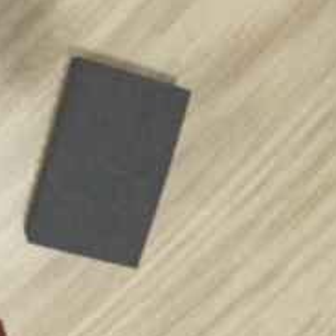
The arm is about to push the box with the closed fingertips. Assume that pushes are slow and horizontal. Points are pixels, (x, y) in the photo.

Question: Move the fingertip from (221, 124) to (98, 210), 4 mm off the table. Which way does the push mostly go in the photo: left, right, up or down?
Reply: left

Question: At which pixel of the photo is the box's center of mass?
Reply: (106, 163)

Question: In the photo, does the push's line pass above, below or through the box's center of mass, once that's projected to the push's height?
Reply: Below it

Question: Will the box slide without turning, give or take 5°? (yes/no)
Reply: no
